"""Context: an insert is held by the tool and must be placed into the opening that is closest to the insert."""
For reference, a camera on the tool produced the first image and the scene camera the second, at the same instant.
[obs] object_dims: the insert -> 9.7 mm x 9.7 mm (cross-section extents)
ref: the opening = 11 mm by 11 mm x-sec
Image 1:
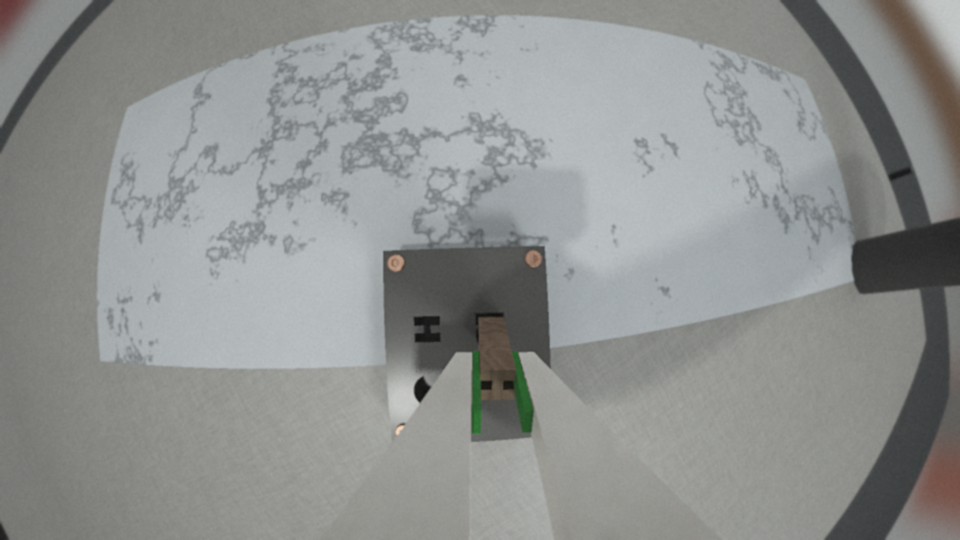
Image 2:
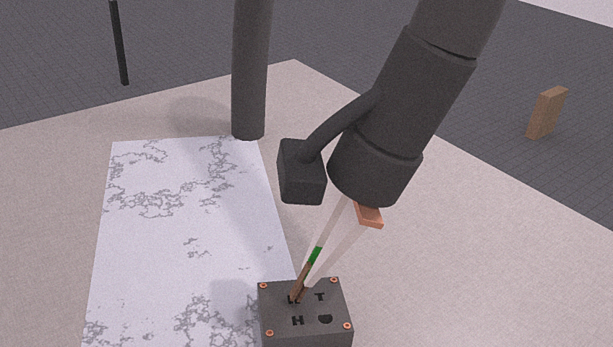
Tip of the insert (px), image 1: (490,329)
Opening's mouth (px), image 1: (490,327)
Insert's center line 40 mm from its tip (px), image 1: (496,379)
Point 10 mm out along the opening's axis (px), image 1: (492,328)
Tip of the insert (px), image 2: (294,297)
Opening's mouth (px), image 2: (293,298)
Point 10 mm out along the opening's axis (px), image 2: (294,291)
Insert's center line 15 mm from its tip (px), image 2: (300,287)
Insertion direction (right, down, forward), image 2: [-0.06, 0.82, 0.57]
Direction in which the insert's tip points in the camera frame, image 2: [-0.37, 0.76, 0.53]
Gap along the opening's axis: 2 mm
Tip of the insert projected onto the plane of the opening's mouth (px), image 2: (294,298)
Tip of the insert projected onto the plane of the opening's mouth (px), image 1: (490,328)
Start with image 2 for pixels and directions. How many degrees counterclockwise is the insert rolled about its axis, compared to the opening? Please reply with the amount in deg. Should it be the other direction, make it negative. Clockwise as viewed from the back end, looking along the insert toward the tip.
-2
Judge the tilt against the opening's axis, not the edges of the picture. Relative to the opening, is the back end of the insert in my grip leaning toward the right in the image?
Yes
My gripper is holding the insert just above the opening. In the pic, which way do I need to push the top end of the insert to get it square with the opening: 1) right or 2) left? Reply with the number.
2
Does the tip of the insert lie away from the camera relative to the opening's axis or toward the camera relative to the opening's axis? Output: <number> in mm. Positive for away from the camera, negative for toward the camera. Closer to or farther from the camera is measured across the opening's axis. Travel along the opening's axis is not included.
0
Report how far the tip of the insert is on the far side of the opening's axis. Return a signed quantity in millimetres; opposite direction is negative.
0
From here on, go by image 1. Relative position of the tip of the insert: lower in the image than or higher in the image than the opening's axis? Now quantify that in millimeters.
Lower, 1 mm
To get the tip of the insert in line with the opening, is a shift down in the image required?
No
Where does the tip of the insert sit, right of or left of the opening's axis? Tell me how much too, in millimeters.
0 mm
